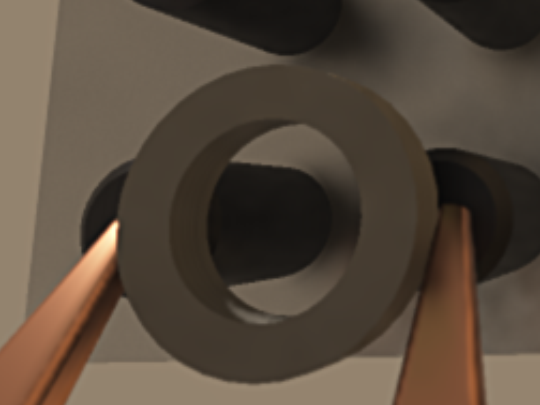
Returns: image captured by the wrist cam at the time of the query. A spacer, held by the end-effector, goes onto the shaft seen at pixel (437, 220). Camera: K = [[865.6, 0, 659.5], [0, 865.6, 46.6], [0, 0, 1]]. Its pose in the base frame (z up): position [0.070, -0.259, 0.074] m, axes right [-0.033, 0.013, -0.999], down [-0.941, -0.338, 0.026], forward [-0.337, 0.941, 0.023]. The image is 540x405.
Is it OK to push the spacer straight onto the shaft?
Not yet. Swing the spacer's tail end 4° toward the viewer, pivoting on its leading end. Move the spacer 17.5 mm toward the viewer. Then guide it straight on.
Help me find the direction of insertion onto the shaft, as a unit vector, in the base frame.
[-0.50, 0.86, 0.00]
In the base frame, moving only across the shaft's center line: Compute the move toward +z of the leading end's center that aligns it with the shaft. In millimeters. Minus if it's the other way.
-17.6
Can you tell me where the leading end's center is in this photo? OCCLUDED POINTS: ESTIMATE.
(296,218)
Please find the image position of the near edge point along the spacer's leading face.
(438,212)
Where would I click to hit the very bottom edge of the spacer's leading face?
(289,371)
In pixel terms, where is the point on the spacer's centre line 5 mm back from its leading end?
(276,218)
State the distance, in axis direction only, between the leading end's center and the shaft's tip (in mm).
6.0 mm
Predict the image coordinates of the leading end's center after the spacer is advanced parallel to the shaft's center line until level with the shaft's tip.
(314,217)
